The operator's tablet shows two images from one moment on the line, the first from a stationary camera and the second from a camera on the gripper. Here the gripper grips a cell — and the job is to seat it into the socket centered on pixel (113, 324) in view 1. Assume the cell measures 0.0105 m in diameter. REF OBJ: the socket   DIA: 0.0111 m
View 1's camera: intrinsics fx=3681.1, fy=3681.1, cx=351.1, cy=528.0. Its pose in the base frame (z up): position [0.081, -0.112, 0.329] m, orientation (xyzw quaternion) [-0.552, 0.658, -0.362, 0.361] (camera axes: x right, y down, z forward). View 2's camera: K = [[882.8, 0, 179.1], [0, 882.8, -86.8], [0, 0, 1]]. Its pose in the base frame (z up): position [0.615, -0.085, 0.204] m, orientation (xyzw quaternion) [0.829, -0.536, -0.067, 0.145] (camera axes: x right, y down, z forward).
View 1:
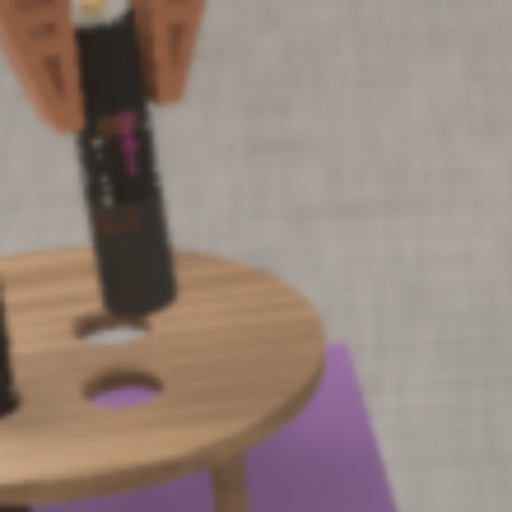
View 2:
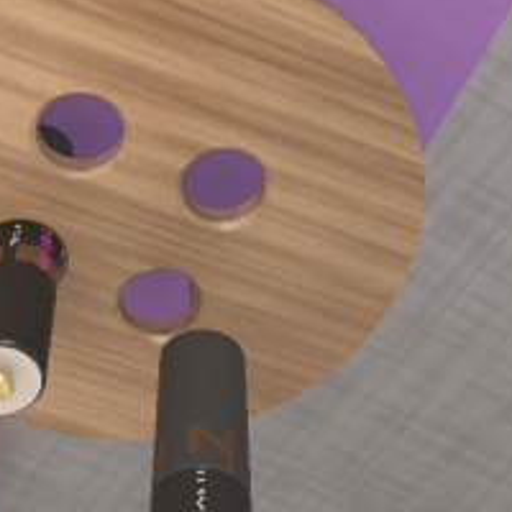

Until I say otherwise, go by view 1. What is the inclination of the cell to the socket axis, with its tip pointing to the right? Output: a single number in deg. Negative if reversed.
3
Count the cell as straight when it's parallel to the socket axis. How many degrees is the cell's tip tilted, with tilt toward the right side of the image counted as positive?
3°
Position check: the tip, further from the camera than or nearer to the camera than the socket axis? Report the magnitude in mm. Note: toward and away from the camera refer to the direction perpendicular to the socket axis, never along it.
16.3 mm nearer
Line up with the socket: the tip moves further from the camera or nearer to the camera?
Further
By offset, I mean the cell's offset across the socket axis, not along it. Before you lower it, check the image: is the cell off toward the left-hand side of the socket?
No
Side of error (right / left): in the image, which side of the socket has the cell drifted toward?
Right
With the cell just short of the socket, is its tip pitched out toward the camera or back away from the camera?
Back away from the camera
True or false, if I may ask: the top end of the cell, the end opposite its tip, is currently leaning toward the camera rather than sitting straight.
True
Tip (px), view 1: [140, 300]
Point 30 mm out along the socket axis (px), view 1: [90, 128]
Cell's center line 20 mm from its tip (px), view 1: [119, 171]
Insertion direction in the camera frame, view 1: [0.08, 0.88, 0.48]
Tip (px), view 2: [202, 358]
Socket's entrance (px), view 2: [224, 189]
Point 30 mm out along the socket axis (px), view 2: [253, 379]
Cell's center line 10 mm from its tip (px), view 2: [201, 433]
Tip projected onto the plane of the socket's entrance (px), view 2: [196, 295]
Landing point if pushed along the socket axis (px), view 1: [148, 371]
